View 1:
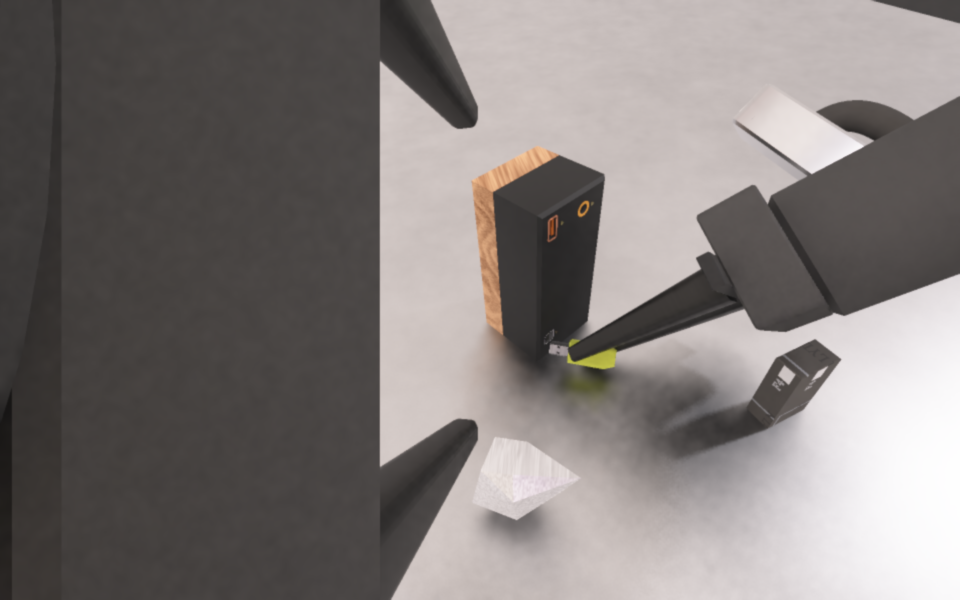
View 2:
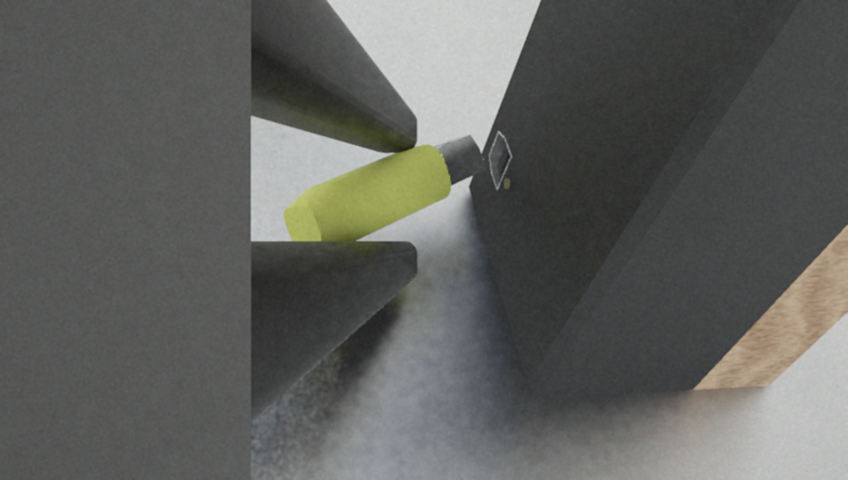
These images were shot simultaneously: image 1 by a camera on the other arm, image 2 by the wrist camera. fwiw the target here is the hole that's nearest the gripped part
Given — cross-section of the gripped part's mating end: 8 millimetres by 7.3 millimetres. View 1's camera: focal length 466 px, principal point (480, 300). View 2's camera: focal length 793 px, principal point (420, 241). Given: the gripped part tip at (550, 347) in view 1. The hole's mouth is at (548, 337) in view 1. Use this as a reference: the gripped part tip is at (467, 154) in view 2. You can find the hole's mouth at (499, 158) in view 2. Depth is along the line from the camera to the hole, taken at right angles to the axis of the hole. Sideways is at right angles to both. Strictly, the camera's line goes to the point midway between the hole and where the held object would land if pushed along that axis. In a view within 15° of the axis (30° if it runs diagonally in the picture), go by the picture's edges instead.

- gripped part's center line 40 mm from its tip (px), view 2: (302, 226)
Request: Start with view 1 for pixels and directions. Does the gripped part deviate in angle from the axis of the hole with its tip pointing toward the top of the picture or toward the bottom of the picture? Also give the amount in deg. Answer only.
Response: down, 27.2 degrees
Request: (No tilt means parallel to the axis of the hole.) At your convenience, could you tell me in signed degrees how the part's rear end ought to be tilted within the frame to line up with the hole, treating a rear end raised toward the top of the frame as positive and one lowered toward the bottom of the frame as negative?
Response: -27.2°
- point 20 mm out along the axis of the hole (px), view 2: (398, 154)
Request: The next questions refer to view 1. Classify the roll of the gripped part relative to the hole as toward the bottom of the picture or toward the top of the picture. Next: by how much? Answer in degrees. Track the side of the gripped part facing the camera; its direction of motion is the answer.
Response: up, 40.1 degrees
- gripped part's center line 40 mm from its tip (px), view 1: (615, 358)
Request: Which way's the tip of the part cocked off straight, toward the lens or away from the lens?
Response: Toward
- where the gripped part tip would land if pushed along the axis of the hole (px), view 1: (544, 343)
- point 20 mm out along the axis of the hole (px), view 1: (572, 355)
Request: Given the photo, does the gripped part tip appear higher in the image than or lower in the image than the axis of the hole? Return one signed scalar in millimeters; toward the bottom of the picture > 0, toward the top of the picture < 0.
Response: +5
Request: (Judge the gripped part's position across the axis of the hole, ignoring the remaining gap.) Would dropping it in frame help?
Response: No
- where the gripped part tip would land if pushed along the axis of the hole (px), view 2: (490, 155)
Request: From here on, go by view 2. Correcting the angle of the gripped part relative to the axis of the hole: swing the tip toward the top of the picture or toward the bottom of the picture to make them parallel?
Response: down
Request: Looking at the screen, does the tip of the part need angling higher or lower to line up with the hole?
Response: Lower
